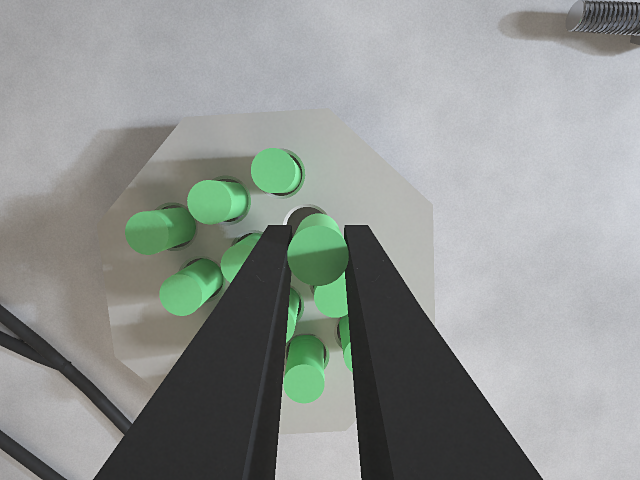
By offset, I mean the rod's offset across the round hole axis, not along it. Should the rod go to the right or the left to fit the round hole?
It should go to the left.
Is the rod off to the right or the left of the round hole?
It's off to the right.
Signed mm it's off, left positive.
-4.7 mm
